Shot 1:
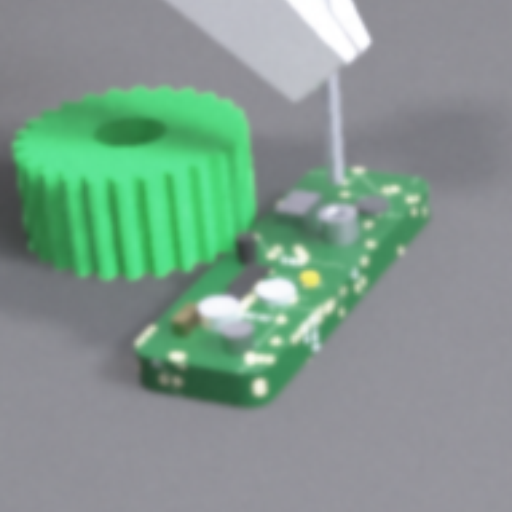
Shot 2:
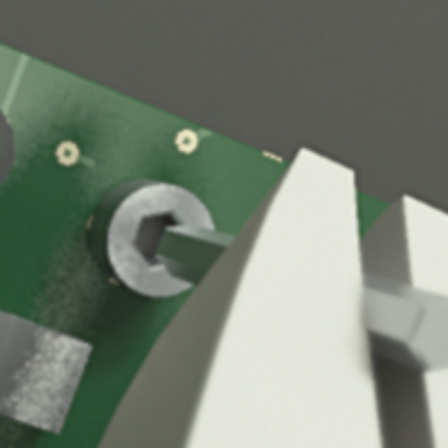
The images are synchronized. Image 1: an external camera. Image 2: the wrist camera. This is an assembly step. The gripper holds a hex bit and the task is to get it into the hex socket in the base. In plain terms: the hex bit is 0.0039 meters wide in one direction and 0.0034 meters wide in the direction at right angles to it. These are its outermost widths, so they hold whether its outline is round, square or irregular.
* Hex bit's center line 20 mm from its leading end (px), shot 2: (273, 280)
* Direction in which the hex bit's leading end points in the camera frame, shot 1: [0.05, 0.87, 0.50]
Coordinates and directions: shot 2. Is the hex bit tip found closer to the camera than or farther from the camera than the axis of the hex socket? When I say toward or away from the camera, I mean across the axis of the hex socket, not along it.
Closer
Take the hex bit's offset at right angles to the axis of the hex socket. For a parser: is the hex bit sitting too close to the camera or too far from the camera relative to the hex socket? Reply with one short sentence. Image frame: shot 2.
It is too close to the camera.
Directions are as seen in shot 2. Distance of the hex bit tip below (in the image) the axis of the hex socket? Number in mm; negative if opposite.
0.2
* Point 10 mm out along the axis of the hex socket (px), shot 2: (204, 254)
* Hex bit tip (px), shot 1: (335, 182)
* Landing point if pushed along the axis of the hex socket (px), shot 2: (152, 240)
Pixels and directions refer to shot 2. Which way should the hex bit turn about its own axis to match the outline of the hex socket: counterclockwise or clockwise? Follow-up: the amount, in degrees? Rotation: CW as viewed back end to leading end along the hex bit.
2° counterclockwise
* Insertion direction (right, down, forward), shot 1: [0.06, 0.86, 0.51]
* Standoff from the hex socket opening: 6.9 mm
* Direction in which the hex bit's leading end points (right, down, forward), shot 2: [-0.29, -0.15, 0.94]
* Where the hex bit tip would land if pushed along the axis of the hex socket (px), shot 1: (337, 211)
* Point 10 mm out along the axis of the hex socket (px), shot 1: (334, 170)
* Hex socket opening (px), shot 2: (161, 240)
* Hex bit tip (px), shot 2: (180, 250)
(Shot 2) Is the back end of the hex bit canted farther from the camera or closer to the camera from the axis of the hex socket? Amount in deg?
1° closer
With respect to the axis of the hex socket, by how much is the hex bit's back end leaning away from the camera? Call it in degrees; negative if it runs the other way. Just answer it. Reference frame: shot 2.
-1
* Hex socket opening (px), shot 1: (337, 213)
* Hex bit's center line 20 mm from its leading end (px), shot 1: (330, 92)
